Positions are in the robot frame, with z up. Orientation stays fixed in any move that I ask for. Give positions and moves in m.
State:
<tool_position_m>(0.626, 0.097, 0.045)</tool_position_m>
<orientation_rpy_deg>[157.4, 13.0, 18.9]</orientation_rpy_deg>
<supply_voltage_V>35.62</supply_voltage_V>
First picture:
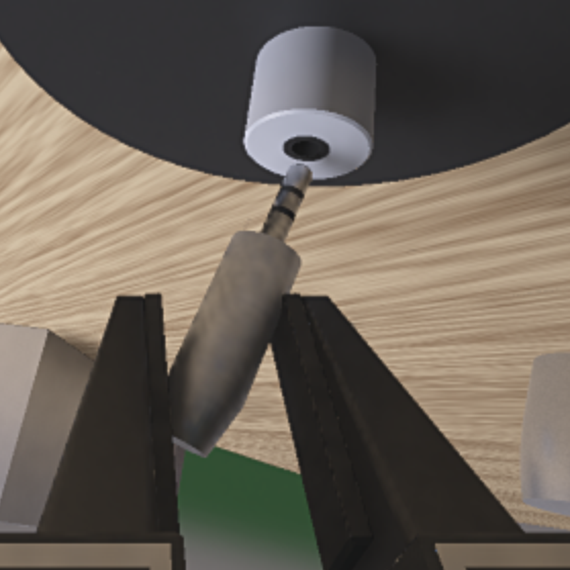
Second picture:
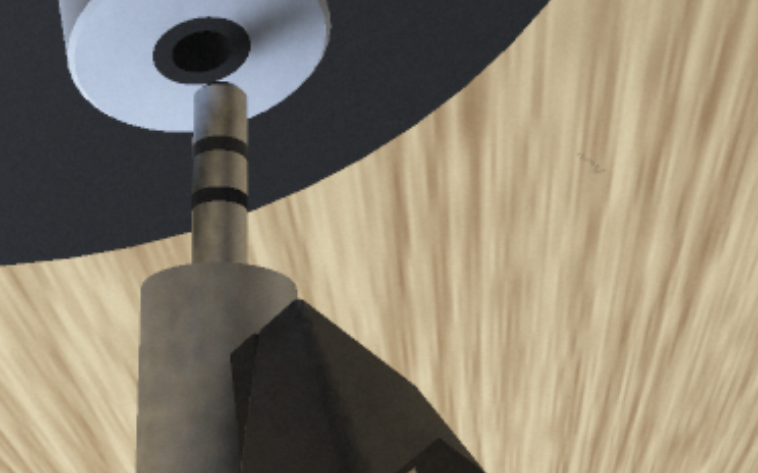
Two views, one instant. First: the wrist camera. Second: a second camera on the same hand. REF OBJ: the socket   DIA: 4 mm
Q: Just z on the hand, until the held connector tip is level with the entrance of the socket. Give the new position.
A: (0.626, 0.097, 0.042)
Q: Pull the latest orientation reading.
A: [157.4, 13.0, 18.9]
